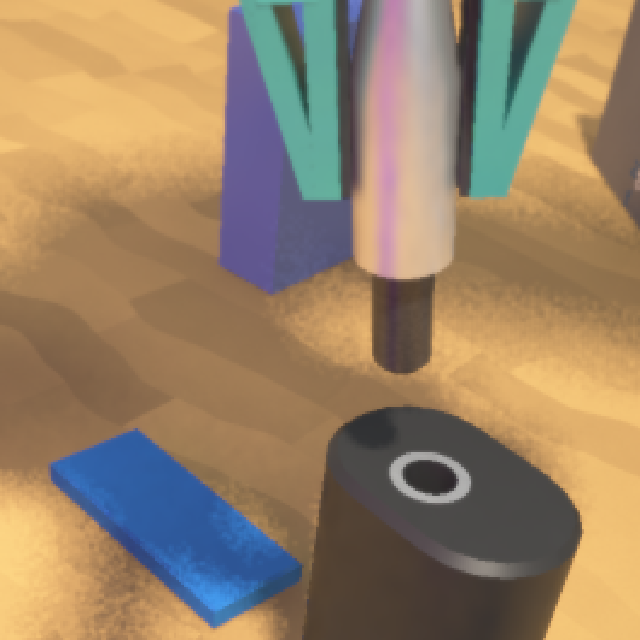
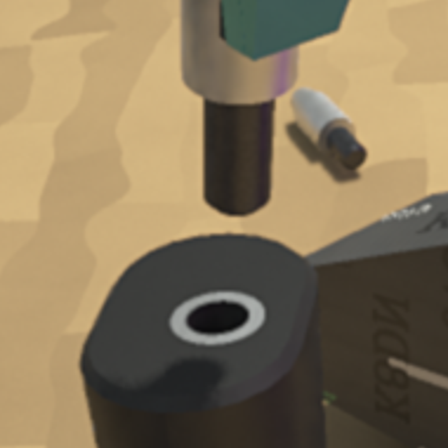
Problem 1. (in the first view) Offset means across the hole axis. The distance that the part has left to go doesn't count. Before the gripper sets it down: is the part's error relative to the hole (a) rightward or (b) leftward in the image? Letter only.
b
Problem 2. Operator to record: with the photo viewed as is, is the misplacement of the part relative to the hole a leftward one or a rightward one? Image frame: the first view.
Leftward
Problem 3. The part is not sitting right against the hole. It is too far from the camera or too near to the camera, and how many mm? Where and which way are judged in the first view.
Too near to the camera, by 0.7 mm.
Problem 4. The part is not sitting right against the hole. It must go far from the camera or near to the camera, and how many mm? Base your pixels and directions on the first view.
Far from the camera, by 0.7 mm.
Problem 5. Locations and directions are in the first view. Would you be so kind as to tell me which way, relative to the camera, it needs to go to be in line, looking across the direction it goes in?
Away from the camera
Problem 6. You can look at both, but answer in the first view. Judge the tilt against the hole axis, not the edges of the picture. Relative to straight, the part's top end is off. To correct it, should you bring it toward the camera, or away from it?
away
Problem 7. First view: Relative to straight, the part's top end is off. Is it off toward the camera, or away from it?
toward
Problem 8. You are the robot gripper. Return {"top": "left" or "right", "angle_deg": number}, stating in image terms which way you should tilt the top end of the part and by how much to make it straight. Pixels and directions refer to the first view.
{"top": "right", "angle_deg": 8}
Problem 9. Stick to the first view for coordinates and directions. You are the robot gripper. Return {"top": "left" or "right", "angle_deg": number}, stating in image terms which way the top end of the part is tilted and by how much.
{"top": "left", "angle_deg": 8}
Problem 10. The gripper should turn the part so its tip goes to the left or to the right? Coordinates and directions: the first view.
So the tip goes to the left.
